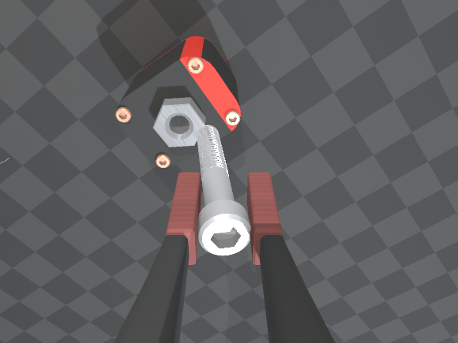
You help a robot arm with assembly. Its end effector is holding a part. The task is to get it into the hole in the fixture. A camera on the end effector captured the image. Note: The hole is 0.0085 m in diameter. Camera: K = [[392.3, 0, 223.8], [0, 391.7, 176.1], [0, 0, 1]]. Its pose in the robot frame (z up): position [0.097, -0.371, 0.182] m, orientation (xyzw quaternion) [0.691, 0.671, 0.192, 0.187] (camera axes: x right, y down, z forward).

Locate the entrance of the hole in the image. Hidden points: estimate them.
(178, 126)

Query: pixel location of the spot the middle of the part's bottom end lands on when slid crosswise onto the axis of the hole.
(172, 155)

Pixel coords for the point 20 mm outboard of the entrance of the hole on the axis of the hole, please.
(174, 148)

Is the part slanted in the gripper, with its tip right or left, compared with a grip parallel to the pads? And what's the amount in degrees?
Left, 6°

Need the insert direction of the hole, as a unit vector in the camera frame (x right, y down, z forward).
[-0.01, -0.52, 0.86]

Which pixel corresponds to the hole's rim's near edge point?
(180, 117)

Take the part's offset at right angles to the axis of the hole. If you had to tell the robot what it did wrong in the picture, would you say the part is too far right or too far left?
I'd say it's too far right.

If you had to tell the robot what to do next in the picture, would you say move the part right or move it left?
I'd say move it left.

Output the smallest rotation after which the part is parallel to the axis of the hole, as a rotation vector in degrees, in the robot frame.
[6, 0, 0]

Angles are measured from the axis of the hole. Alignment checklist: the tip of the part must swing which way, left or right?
right

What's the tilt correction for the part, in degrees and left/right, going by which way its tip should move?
5° right

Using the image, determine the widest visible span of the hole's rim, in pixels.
21 px

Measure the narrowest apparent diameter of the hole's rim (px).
19 px

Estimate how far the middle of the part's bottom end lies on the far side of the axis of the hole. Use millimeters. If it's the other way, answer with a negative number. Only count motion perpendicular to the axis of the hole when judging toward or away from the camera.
-10.1

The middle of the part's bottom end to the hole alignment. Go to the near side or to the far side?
Far side

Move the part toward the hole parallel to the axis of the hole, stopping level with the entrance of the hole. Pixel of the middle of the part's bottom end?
(209, 107)

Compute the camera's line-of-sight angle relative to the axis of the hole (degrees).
24°

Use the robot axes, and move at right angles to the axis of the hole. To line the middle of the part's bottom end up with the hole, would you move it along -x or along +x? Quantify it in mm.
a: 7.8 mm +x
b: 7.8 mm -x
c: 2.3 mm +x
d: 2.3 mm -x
a

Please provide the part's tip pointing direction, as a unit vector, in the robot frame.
[0.00, -0.10, -1.00]

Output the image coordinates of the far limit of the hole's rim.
(177, 135)

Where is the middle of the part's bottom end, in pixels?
(207, 134)

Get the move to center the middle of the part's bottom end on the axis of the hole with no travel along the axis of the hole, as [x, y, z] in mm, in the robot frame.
[7.8, -12.9, 0.0]
